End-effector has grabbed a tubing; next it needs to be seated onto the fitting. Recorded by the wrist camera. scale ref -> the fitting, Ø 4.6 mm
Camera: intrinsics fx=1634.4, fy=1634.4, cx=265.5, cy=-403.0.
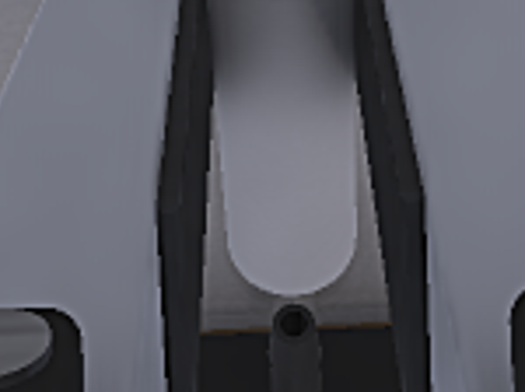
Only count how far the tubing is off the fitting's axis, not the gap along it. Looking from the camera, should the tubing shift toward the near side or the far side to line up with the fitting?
Near side
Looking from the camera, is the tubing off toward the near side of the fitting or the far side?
Far side
